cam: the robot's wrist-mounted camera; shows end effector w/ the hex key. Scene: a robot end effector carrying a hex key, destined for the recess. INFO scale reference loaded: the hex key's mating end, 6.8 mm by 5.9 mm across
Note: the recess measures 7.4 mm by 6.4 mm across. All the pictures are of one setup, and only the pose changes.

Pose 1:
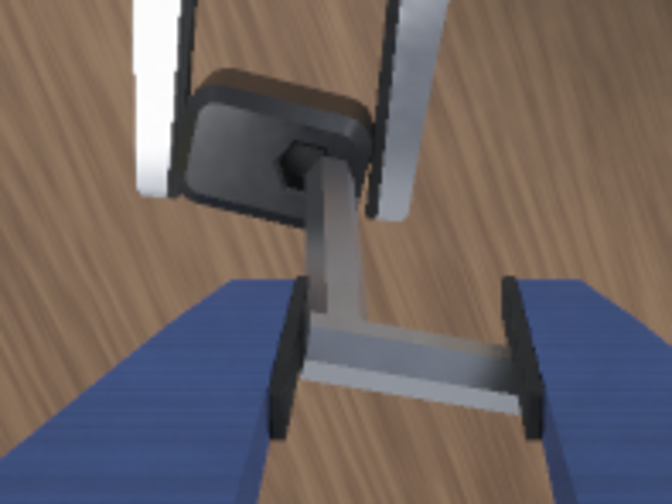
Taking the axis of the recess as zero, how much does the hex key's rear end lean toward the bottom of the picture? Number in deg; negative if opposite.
4

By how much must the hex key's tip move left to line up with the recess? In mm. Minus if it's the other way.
4

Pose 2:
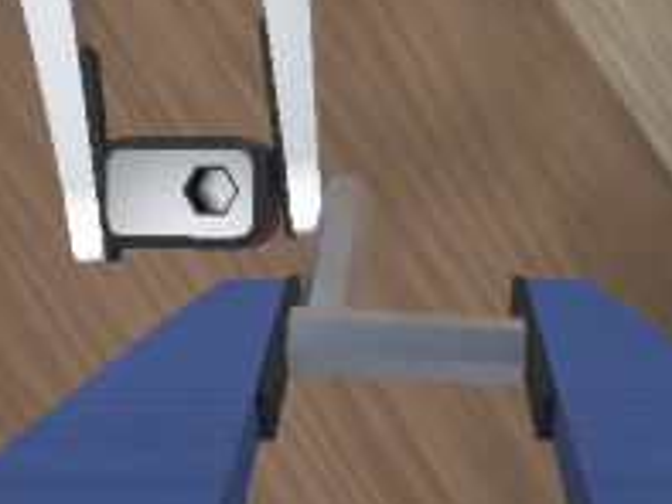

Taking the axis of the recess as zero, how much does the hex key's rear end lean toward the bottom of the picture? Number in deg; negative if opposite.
15

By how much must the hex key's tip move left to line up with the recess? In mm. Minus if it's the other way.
23

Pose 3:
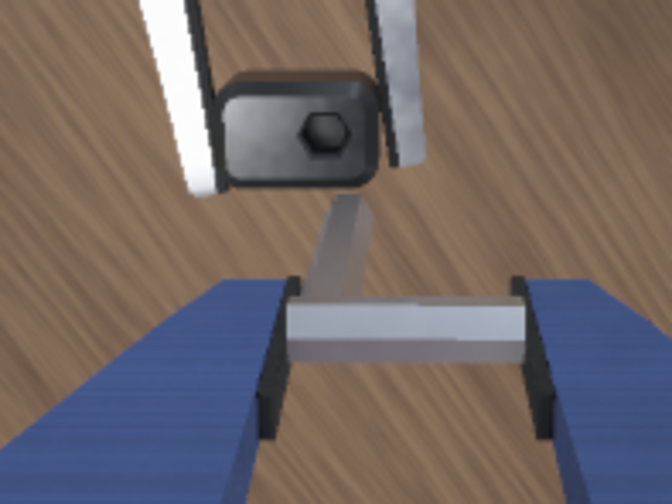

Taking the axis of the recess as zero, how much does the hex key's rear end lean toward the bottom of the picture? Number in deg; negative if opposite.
-2

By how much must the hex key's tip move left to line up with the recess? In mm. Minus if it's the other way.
5

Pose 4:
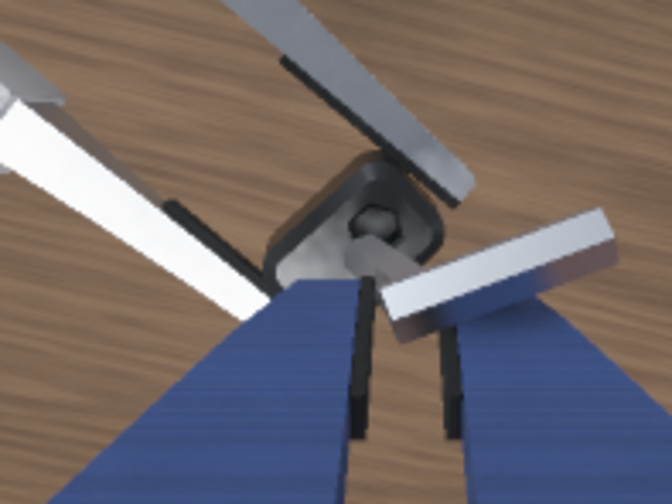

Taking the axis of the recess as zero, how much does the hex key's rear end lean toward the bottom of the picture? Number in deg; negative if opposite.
-7

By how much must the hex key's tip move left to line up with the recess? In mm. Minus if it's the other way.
-2

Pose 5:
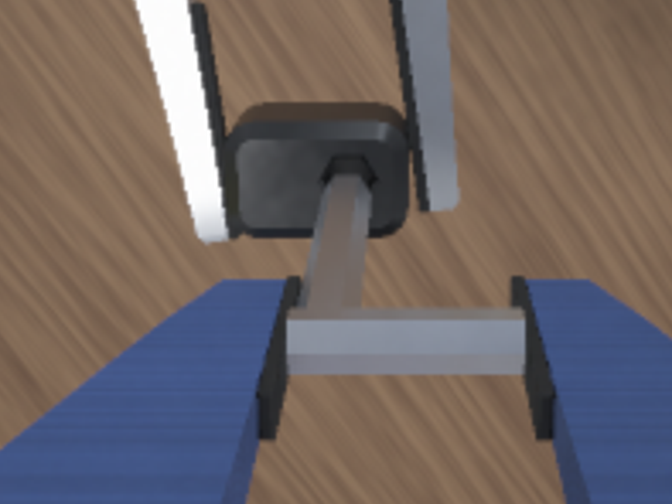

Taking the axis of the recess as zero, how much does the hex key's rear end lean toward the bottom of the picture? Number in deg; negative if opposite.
0

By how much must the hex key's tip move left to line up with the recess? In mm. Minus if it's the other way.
0

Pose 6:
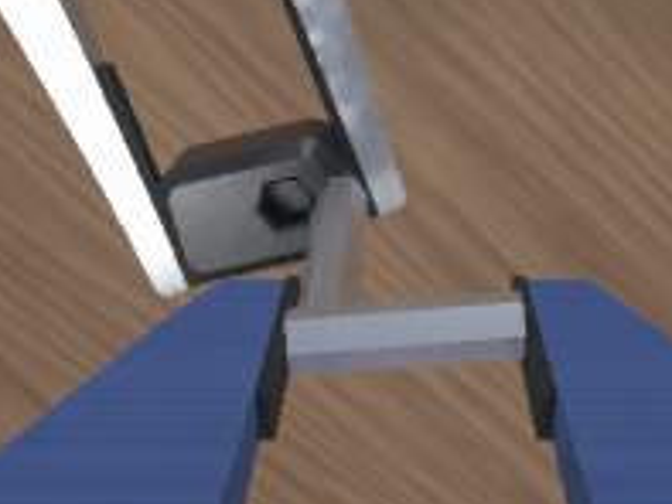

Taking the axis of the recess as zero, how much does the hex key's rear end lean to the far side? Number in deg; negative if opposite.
-1

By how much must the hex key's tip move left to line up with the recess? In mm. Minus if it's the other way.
7

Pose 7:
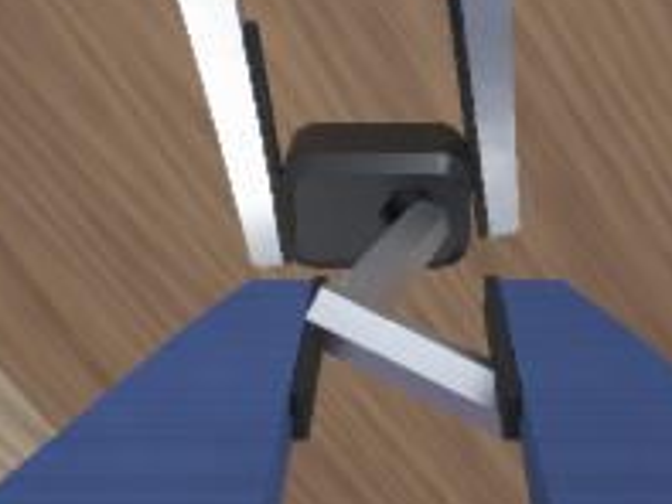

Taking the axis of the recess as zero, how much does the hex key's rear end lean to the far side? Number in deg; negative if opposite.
-12

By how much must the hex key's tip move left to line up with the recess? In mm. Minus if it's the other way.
2

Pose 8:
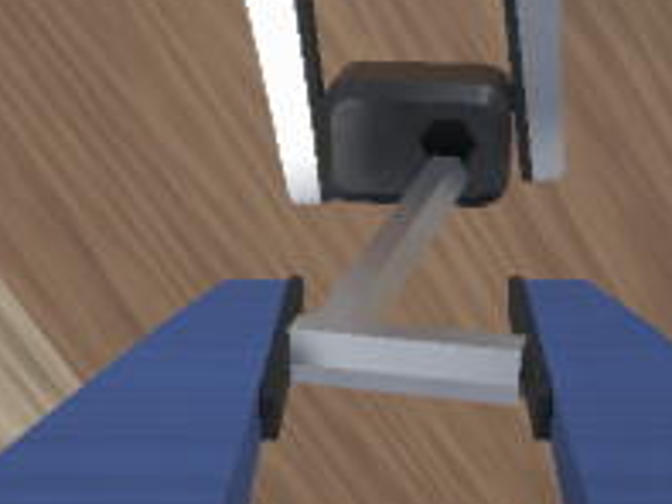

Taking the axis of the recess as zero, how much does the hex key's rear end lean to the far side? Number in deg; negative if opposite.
4
